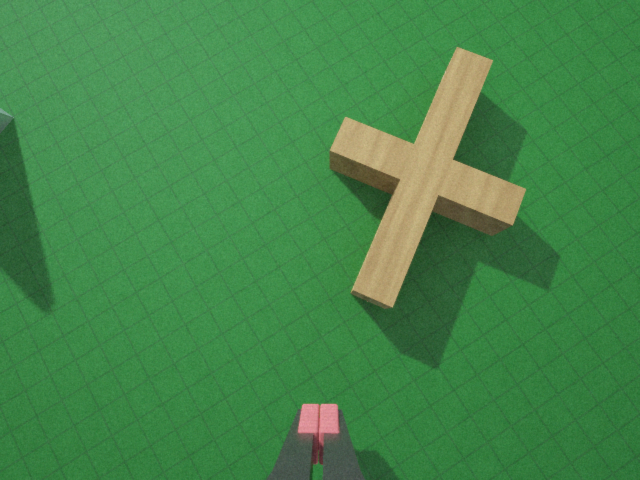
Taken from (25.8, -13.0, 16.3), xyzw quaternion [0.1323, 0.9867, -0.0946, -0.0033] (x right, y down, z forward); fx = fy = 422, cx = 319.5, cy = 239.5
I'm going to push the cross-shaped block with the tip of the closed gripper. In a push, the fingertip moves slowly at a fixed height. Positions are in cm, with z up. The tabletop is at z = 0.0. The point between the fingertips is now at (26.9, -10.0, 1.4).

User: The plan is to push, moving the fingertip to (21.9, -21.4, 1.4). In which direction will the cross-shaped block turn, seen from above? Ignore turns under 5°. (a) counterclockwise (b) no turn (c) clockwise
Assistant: c
